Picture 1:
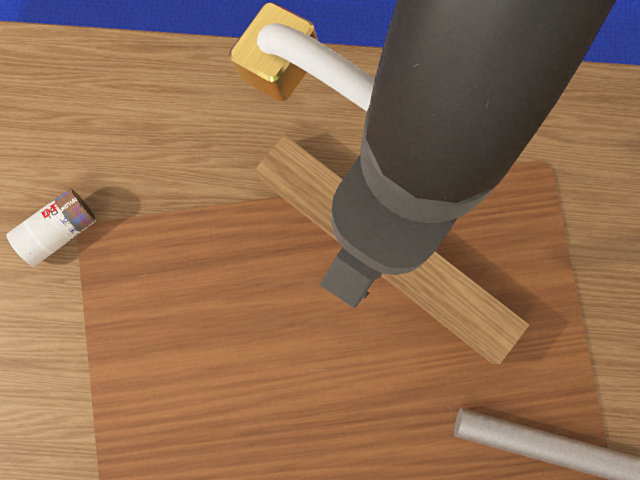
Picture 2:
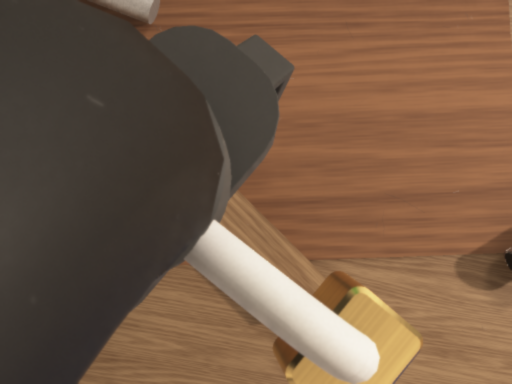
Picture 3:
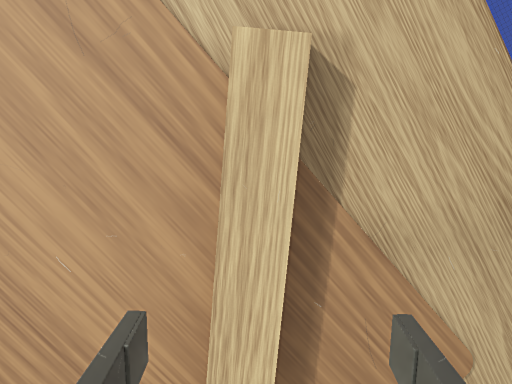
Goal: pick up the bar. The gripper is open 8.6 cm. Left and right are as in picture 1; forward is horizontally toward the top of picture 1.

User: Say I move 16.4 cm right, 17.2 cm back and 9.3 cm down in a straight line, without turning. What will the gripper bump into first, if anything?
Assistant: Nothing
